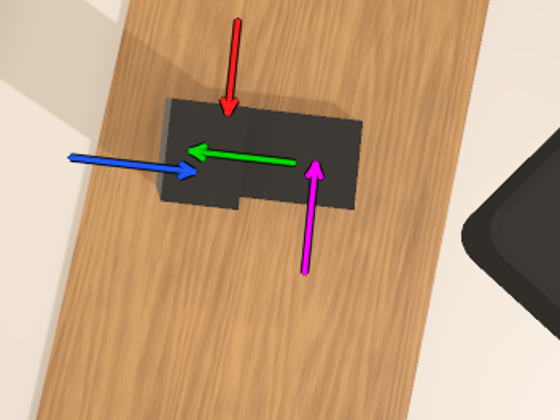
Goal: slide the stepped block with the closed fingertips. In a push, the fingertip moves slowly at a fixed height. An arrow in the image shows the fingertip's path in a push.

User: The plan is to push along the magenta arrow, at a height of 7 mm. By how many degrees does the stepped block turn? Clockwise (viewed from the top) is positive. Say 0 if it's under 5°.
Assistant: -25

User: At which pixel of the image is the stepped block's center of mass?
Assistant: (222, 151)

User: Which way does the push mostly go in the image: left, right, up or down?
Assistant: up

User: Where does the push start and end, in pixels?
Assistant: From (304, 272) to (315, 163)
